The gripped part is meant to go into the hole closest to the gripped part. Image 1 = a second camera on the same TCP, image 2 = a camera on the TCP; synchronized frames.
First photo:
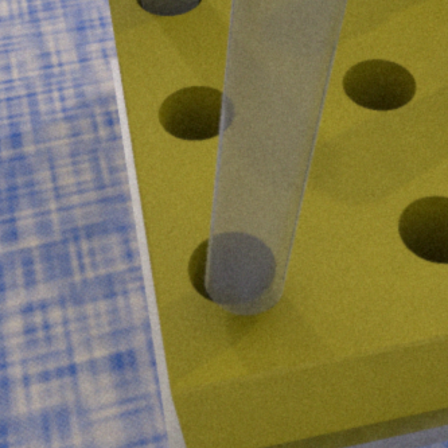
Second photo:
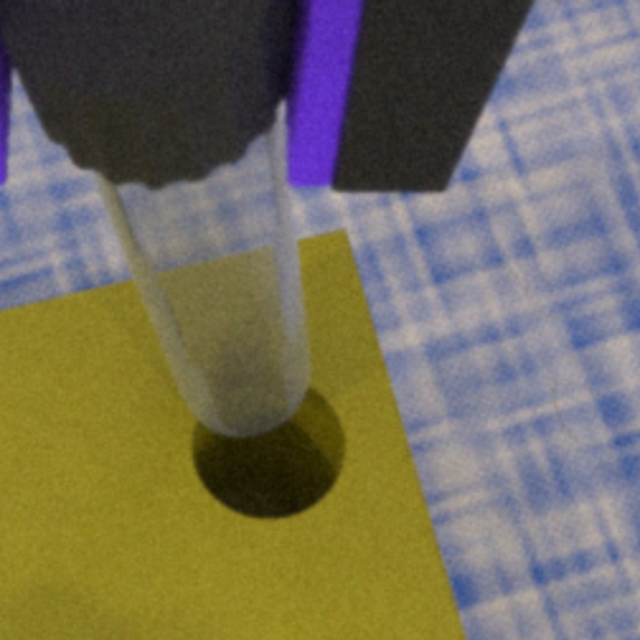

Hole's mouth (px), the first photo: (232, 267)
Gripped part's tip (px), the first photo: (243, 287)
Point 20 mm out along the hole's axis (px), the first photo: (224, 191)
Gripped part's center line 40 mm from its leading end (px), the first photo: (277, 77)
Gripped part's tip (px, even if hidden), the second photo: (245, 374)
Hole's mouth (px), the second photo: (268, 446)
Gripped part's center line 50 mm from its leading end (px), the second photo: (178, 117)
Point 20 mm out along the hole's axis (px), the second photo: (284, 351)
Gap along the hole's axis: 3 mm
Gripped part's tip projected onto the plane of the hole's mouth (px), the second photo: (243, 389)
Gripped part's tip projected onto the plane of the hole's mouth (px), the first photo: (244, 297)
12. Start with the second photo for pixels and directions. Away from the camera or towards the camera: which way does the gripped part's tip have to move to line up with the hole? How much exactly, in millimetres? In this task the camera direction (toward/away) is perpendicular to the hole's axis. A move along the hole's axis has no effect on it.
Towards, 6 mm
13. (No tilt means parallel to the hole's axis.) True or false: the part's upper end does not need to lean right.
false
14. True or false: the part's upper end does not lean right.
true
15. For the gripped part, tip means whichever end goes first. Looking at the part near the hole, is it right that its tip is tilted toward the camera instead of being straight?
No
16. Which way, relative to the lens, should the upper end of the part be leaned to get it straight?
Away from the lens
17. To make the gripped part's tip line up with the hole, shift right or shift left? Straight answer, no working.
Right
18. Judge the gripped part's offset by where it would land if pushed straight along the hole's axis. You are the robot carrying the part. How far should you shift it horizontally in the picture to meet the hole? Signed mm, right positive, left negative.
+3 mm
